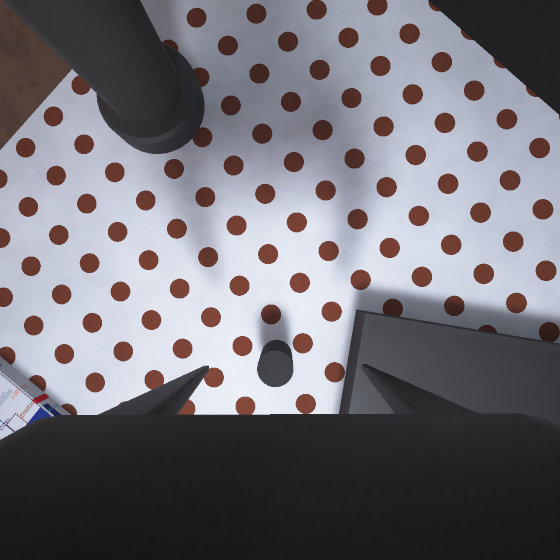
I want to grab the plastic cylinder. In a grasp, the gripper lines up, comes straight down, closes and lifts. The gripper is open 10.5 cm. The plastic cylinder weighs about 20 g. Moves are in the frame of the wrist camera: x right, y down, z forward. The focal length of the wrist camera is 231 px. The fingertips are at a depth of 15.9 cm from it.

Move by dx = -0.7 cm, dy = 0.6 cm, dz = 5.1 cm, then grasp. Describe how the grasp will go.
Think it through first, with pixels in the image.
Open fingertips: (218, 353) and (334, 352)
Their height above the table: 0.7 cm
Way in: clear.
The fingers overlap it by 2.6 cm from their tips.
Width at the pads: 2.8 cm
Once gripped, the pads press on it about 10° from head-on.
Weight: about 20 g
Center of mass: (276, 361), 0.5 cm horizontally from the middle of where it's gripped
The pads can hold that.
Answer: It's held firmly, and lifts cleanly.

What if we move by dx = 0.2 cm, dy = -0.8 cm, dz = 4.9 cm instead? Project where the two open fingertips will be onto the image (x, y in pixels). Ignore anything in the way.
(228, 338) and (344, 337)

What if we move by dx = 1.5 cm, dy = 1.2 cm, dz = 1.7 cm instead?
(234, 375) and (373, 374)

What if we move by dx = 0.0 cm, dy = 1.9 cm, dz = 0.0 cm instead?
(208, 395) and (361, 394)

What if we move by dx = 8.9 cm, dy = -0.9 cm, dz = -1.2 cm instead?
(342, 360) and (509, 359)

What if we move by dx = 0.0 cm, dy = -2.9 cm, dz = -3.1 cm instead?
(192, 337) and (381, 335)

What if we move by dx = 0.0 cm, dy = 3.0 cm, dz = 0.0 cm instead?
(208, 411) and (361, 410)

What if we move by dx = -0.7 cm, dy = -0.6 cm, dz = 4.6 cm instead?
(217, 341) and (335, 339)
